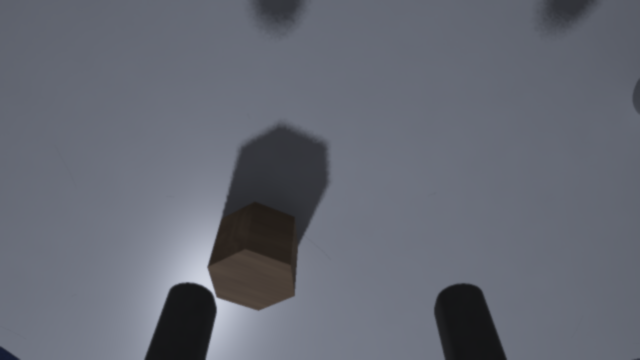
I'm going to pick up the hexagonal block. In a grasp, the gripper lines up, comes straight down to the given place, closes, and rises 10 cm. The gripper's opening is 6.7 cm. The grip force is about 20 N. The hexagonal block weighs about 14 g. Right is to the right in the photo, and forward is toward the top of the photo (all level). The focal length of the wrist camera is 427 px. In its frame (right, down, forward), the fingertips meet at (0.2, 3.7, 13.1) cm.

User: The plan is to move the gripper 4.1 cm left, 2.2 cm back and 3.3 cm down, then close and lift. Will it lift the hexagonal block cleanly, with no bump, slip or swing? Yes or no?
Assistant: Yes
